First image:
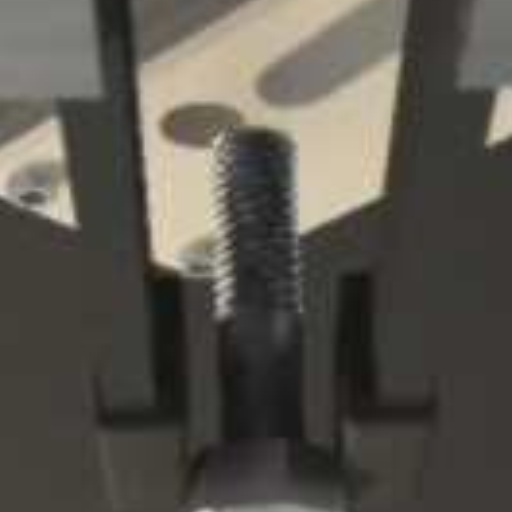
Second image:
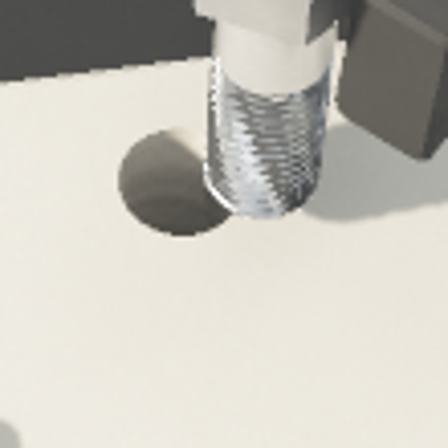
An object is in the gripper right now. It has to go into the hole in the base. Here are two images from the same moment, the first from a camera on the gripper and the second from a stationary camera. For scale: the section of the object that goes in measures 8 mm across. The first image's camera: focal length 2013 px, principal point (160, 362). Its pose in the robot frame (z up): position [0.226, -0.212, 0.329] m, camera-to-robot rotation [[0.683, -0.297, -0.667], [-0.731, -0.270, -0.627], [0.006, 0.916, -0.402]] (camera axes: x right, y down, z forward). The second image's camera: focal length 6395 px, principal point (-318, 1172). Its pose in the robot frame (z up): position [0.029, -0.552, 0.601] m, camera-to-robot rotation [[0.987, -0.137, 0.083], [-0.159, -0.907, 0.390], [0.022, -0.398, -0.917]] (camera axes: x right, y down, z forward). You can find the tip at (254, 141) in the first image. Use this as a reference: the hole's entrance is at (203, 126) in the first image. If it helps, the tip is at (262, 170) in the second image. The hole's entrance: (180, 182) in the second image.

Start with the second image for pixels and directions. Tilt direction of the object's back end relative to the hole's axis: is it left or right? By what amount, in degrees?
Left, 3°

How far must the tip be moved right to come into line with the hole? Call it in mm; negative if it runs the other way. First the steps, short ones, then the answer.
Tip at (262, 170), hole at (180, 182)
Gap along the axis ≈ 3.1 mm
Pushed straight in, it lands at (257, 194)
Its miss has a component of 78.1 px right
Scale that way ≈ 14.83 px/mm
Offset = 78.1 / 14.83 = 5.3 mm
Answer: -5.3

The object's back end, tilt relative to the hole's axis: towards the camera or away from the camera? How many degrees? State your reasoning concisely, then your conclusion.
Tip at (262, 170)
20 mm back along its center line: (275, 26)
If it were straight, that would be at (295, 1)
The difference has a component of 26.7 px towards the camera
At about 13.11 px/mm, that's 26.7 / 13.11 = 2.0 mm
Its back end leans asin(2.0 / 20) = 6° that way, so its tip points away from the camera
Answer: Towards, 6°

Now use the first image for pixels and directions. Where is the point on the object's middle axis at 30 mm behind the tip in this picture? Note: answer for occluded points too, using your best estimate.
(262, 455)

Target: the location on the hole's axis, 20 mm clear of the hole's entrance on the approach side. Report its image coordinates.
(206, 318)

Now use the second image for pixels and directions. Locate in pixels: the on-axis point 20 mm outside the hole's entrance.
(209, 15)

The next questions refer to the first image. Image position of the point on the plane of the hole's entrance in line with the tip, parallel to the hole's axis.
(253, 112)

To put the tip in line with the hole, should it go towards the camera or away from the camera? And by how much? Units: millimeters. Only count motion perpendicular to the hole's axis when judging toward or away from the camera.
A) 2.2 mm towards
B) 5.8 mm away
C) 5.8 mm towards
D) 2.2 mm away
D

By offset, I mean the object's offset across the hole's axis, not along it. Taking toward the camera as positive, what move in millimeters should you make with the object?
-2.2 mm

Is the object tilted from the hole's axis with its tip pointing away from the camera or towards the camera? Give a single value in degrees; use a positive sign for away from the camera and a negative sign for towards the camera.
-6

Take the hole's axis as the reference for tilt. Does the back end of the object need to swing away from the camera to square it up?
No
